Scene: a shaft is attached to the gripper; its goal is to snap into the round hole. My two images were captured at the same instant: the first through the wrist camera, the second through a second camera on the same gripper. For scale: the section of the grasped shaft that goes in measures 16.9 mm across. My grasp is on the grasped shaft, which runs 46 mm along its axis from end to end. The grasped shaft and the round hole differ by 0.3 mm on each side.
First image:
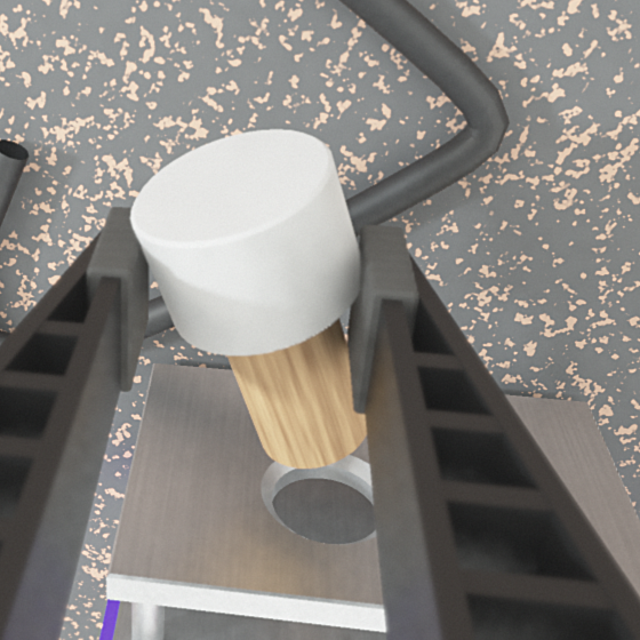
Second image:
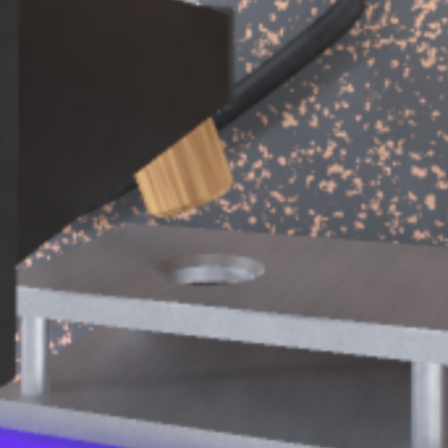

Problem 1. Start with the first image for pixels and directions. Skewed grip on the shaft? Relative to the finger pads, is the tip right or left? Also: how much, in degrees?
Right, 20 degrees
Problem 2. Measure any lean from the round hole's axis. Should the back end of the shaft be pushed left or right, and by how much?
Right, 19°
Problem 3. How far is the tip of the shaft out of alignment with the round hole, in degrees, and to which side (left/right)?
19 degrees, right
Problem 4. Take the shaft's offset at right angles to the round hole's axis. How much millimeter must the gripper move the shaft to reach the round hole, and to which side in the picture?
2.9 mm to the right
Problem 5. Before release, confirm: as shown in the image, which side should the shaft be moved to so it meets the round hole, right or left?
Right
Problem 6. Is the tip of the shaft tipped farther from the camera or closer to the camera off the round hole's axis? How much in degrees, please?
Farther, 8 degrees
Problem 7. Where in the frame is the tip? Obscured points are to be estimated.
[316, 432]
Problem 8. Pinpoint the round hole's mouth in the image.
[327, 493]
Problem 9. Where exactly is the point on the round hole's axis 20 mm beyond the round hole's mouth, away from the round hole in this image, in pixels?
[341, 393]
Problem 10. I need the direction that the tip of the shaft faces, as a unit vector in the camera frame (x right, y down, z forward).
[0.34, 0.81, 0.48]
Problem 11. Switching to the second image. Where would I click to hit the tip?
[194, 202]
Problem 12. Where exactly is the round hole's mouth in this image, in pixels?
[208, 268]
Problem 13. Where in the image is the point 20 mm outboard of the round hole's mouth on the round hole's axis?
[208, 160]
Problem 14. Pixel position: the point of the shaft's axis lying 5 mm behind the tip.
[185, 177]
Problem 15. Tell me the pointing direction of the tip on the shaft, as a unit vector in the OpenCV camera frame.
[0.35, 0.94, -0.04]
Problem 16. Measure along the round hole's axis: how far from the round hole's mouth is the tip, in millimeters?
12.0 mm
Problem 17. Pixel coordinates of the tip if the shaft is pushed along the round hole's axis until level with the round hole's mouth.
[193, 267]
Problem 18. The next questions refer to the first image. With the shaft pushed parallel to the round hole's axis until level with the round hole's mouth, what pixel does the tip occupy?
[309, 491]
